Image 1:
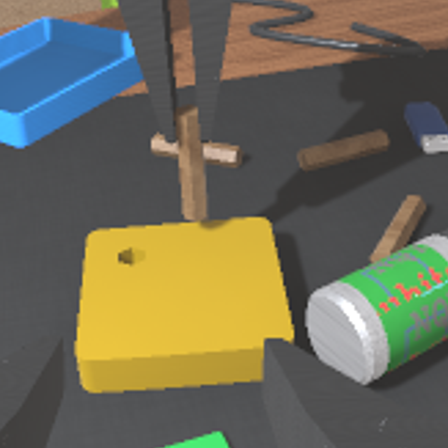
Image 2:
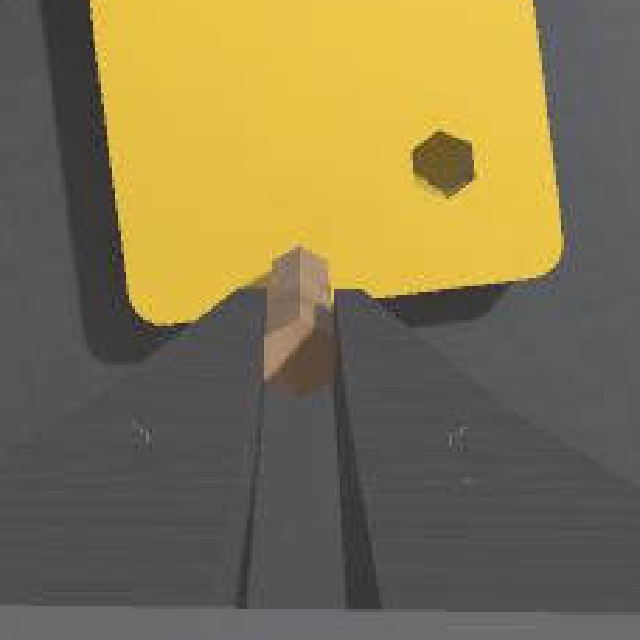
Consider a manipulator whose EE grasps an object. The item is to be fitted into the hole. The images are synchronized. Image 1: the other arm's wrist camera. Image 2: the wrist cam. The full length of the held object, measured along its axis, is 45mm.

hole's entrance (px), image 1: [131, 256]
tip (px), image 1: [196, 214]
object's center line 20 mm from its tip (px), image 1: [192, 170]
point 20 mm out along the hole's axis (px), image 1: [126, 212]
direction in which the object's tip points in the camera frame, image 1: [0.09, 0.88, 0.47]
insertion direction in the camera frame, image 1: [0.09, 0.88, 0.47]
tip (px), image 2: [300, 277]
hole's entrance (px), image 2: [443, 165]
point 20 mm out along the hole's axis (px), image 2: [457, 184]
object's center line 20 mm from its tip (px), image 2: [299, 308]
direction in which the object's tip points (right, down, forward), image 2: [0.00, -0.03, 1.00]
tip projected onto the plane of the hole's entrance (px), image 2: [300, 266]
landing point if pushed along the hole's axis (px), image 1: [197, 231]
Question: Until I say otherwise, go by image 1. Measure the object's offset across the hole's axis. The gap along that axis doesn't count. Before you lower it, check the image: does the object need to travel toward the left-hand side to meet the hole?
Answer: Yes
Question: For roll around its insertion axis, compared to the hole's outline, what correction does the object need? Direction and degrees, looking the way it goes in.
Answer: Counterclockwise 8°
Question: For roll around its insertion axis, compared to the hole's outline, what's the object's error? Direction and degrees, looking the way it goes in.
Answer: Clockwise 8°
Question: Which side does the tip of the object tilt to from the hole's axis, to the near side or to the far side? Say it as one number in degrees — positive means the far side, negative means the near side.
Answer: 0
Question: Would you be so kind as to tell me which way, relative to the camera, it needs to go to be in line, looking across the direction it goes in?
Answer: Toward the camera
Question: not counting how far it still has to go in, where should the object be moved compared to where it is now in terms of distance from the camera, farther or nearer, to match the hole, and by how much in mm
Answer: nearer, 13.0 mm
